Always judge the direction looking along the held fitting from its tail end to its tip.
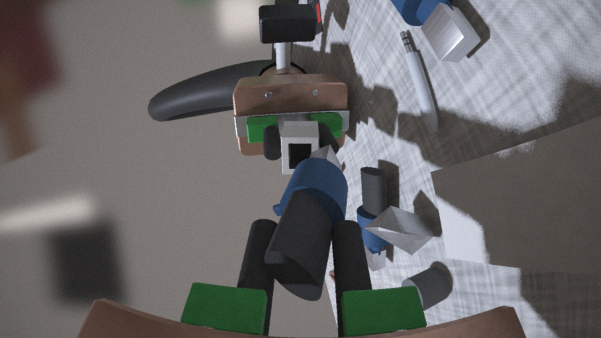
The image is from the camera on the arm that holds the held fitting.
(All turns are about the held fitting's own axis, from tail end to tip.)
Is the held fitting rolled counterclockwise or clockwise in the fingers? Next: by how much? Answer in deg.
30° counterclockwise
